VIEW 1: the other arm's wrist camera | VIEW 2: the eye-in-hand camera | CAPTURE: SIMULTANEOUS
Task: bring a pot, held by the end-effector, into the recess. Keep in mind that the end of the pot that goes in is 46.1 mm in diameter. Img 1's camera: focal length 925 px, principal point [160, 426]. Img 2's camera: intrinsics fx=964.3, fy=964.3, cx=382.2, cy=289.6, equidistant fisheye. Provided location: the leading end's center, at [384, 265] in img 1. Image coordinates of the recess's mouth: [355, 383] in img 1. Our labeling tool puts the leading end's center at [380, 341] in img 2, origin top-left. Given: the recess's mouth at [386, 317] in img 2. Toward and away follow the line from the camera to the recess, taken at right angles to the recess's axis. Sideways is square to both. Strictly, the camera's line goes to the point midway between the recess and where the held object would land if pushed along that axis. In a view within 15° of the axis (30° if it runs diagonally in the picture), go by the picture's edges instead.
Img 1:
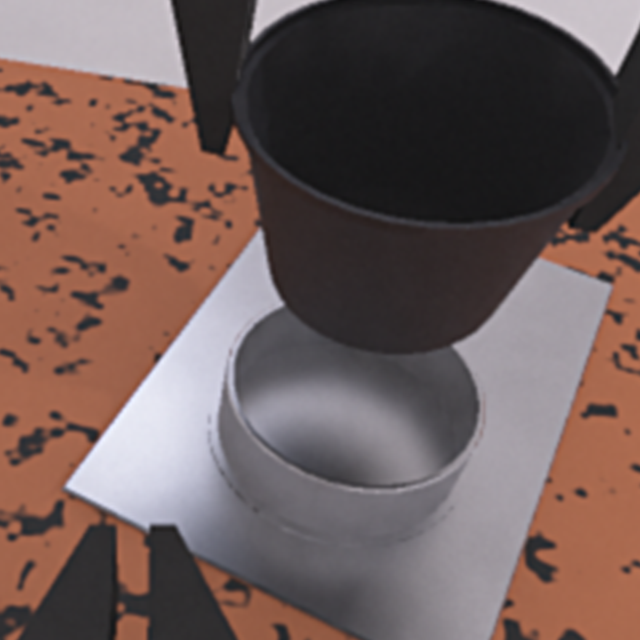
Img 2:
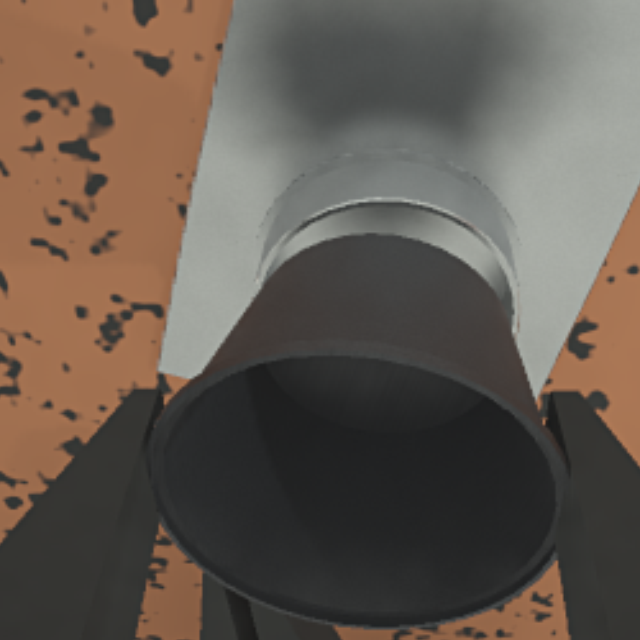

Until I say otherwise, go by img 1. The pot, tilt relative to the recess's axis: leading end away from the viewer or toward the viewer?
away
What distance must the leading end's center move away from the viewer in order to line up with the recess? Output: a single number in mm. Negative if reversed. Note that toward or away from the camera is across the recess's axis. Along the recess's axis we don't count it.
-11
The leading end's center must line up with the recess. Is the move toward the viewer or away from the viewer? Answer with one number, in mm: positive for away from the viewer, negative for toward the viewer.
-11
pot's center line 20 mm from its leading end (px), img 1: [404, 185]
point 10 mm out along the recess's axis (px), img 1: [366, 350]
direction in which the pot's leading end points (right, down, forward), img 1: [0.02, 0.58, 0.82]
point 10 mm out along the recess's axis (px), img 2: [384, 347]
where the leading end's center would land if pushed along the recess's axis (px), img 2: [383, 271]
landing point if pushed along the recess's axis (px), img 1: [358, 345]
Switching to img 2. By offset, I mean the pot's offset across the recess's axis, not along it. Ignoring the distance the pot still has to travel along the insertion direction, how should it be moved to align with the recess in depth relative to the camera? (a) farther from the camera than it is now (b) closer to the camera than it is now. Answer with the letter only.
a
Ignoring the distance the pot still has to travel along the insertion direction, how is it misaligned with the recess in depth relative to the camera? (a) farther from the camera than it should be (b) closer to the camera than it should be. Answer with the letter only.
b
